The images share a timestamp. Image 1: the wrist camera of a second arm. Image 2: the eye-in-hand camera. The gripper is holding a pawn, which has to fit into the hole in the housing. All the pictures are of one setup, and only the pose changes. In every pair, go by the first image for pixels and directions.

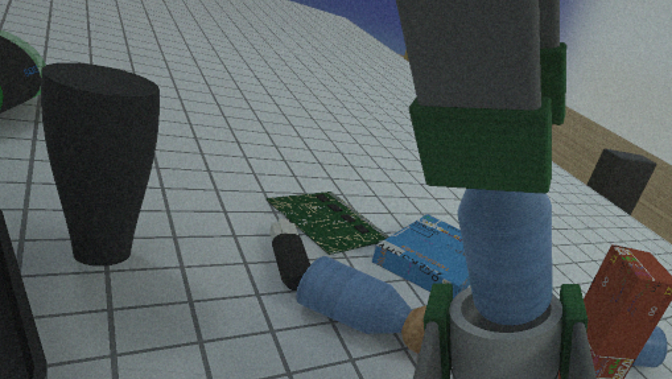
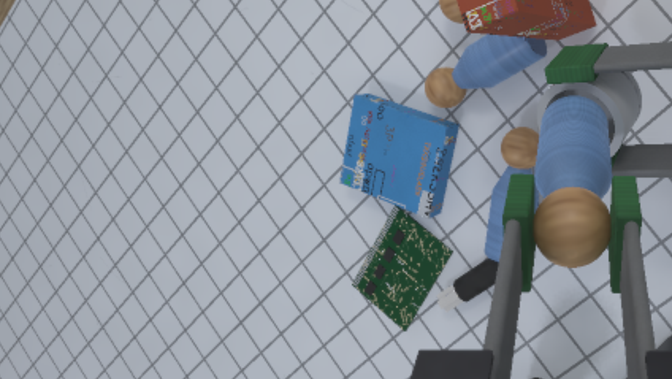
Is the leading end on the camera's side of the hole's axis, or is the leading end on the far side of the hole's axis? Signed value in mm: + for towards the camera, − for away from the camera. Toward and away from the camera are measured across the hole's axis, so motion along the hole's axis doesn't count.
0.4

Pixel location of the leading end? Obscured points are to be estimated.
(512, 293)

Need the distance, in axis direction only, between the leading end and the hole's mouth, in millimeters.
5.1 mm

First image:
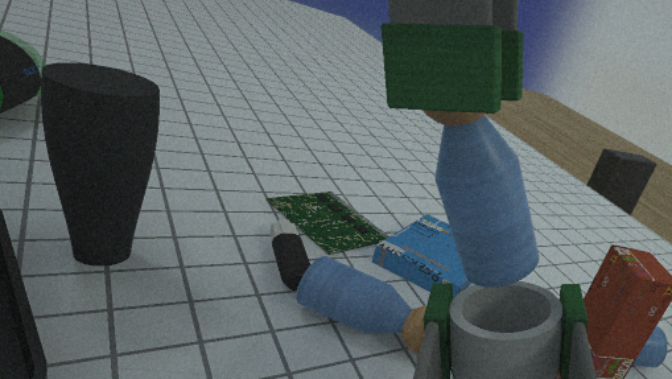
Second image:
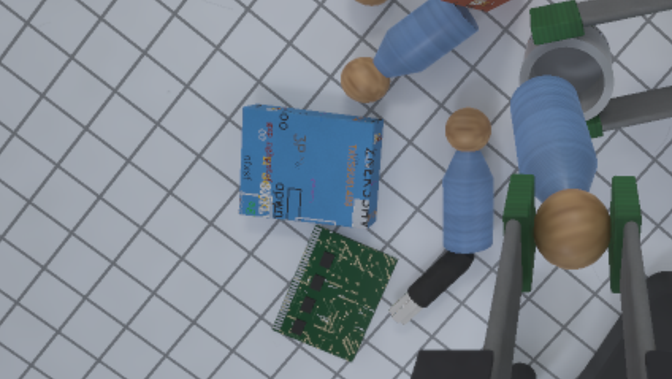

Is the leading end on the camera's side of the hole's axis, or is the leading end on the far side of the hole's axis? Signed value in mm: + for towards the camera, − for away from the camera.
-8.5

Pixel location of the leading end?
(502, 264)

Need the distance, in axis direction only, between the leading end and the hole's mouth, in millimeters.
11.2 mm

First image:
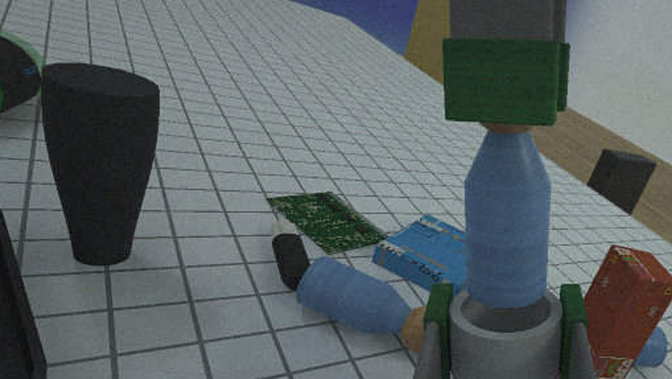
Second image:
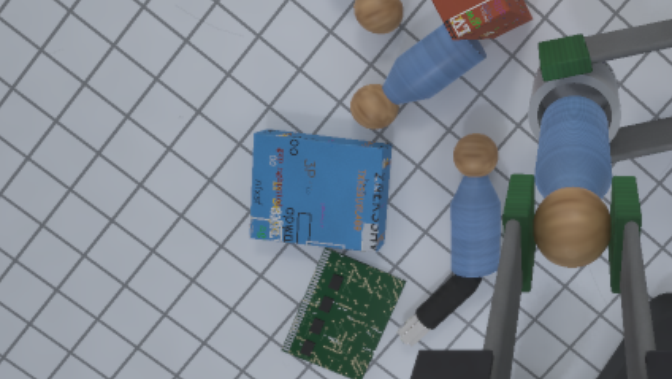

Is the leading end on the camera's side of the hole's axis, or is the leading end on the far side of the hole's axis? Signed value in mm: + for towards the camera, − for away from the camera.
0.0

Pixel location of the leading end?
(506, 288)

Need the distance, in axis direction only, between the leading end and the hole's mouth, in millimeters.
6.7 mm
